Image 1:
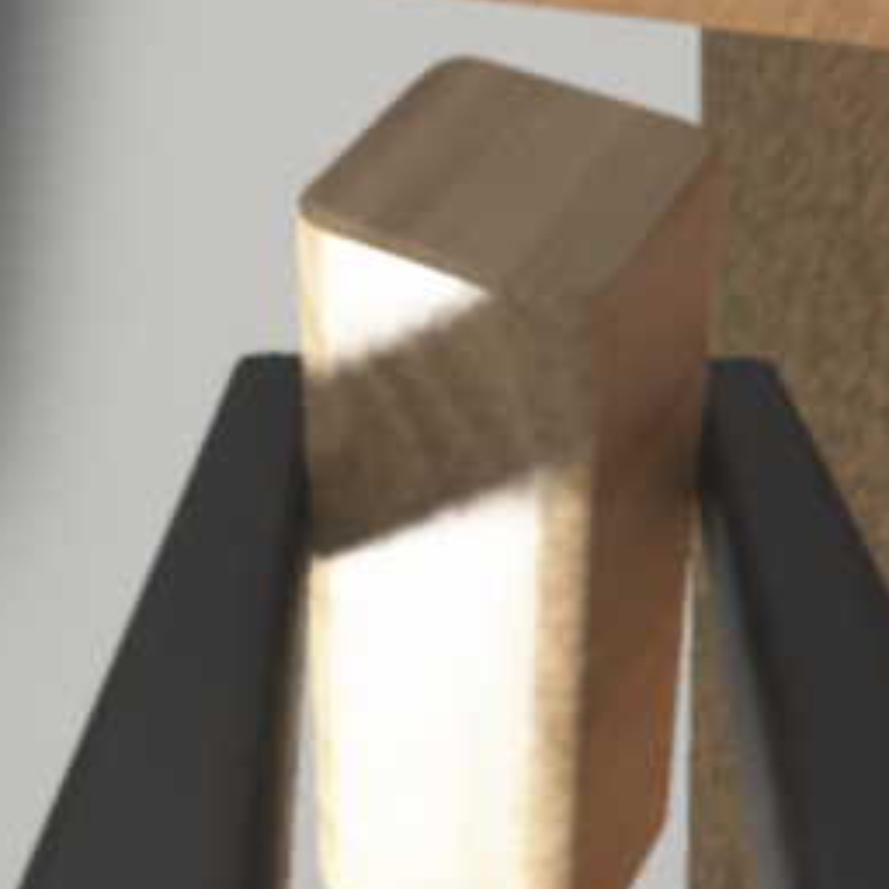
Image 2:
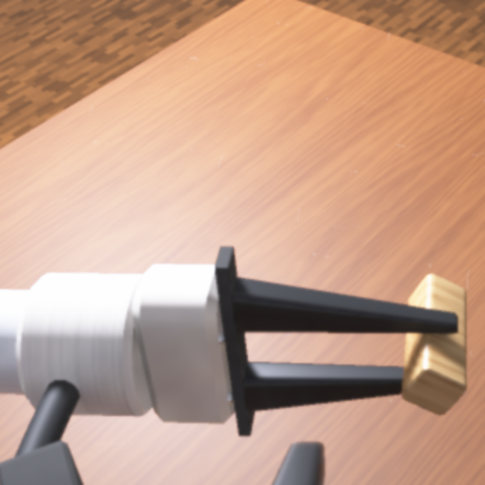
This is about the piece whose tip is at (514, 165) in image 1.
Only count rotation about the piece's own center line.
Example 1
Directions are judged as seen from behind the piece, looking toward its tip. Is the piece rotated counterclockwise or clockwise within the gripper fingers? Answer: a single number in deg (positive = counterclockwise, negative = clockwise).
28.9
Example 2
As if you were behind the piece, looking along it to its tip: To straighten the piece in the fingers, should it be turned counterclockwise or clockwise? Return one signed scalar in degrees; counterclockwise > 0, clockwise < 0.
-28.9
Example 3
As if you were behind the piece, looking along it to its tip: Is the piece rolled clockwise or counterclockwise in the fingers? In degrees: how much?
28.9° counterclockwise
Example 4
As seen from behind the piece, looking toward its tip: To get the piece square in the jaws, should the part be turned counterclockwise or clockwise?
clockwise
